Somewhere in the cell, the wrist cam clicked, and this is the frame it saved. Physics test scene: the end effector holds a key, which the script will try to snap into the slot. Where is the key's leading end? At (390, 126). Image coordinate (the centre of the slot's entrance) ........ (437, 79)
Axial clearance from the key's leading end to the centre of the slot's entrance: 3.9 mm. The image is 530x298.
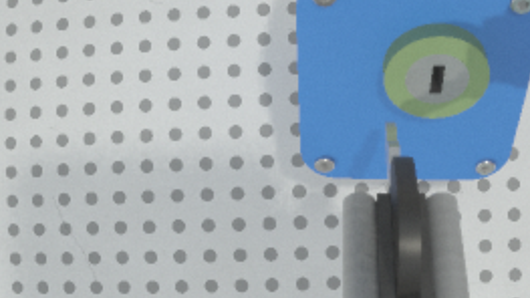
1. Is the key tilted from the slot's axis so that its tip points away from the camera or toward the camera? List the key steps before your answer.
If it were straight, the key would be seen about 44° from end-on
It's seen about 27° from end-on
Its back end leans 44 - 27 = 17° toward the camera, so its tip points away from the camera
So: Away
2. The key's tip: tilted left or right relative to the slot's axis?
Left
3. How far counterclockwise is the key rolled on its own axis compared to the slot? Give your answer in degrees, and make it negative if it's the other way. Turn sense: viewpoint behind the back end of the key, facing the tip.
1
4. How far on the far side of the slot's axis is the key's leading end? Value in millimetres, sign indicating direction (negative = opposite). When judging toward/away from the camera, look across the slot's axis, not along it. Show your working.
Tip at (390, 126), slot at (437, 79)
Gap along the axis ≈ 3.9 mm
Pushed straight in, it lands at (389, 113)
Its miss has a component of 29.3 px away from the camera
Scale that way ≈ 3.68 px/mm
Offset = 29.3 / 3.68 = 8.0 mm
So: 8.0
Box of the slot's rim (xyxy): [429, 64, 445, 93]
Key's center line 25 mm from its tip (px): (396, 192)
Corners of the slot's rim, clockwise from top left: (433, 64), (445, 65), (441, 93), (429, 93)
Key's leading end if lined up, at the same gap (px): (439, 92)
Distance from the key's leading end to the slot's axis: 13.1 mm
